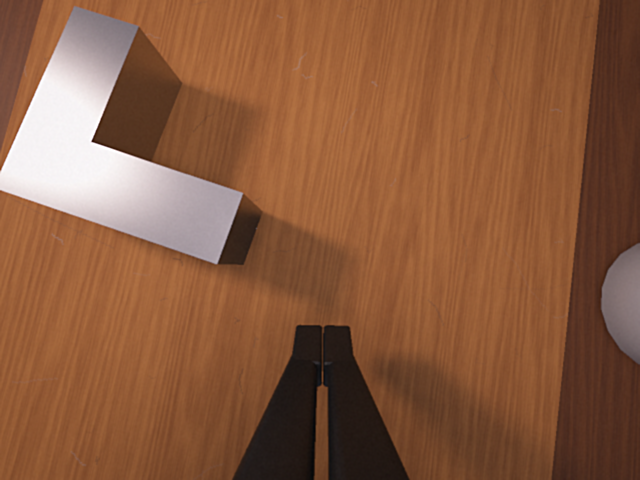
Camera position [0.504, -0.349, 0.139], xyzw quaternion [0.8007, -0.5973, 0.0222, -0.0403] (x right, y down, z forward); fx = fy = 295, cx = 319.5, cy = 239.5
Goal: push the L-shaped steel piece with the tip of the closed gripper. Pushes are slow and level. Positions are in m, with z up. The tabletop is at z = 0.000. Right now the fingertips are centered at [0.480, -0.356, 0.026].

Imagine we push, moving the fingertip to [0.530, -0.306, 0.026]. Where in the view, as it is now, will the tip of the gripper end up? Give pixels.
[237, 173]

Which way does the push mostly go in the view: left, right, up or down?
up

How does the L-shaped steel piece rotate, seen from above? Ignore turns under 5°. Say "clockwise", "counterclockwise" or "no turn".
counterclockwise
